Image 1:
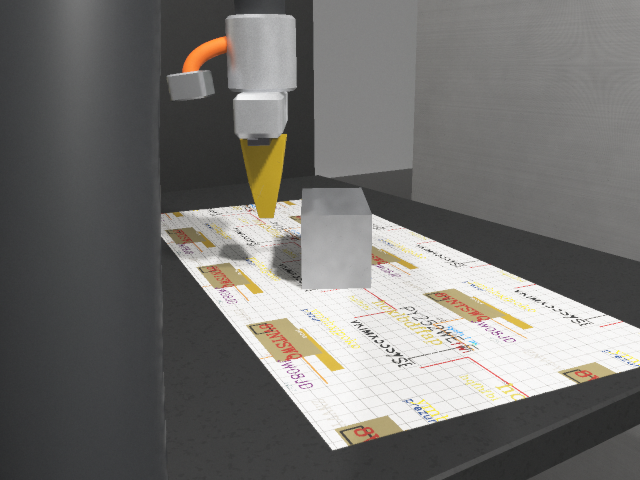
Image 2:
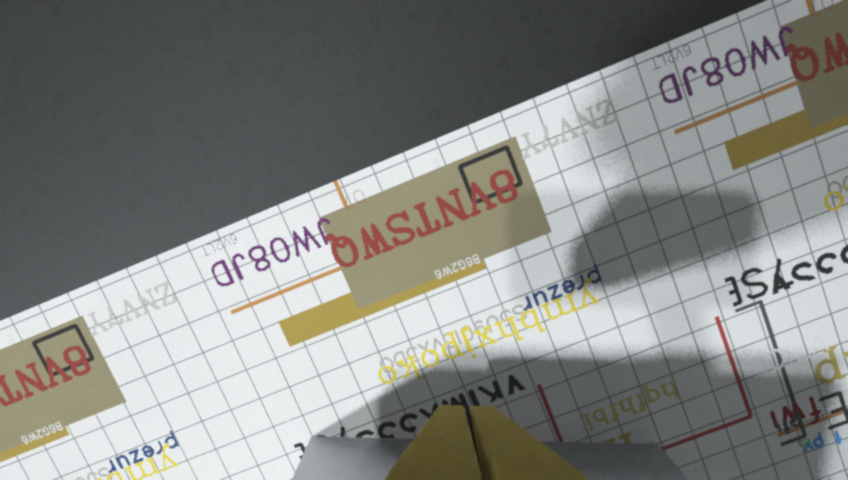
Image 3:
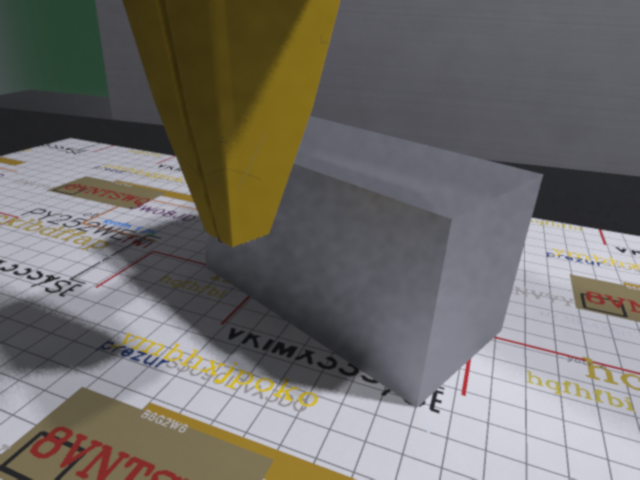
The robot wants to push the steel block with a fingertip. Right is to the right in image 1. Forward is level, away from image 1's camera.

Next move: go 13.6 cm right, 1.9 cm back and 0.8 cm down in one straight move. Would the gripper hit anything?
Yes
